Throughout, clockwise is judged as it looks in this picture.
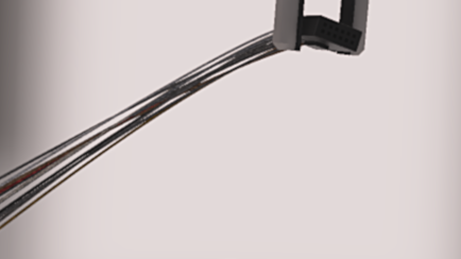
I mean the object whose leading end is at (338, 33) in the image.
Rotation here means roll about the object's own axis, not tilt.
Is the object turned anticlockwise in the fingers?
no
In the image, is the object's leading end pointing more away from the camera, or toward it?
toward
